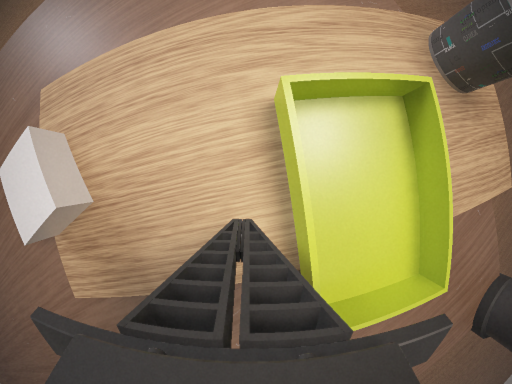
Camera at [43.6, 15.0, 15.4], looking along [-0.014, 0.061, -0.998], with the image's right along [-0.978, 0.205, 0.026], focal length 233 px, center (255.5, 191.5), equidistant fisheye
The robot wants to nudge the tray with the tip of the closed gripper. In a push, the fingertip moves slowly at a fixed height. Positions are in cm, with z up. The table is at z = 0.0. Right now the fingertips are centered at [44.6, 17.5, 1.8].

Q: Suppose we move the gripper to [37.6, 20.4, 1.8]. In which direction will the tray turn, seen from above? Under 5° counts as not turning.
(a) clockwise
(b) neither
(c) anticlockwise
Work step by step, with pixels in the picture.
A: The push goes from [242, 223] to [357, 242].
In the picture, it goes mostly right.
The center of mass is at [373, 200]. Projected to the push's height, it's at [377, 201].
The push's line passes below the center of mass.
Pushing right, below the center of mass, turns it counterclockwise.
Answer: c
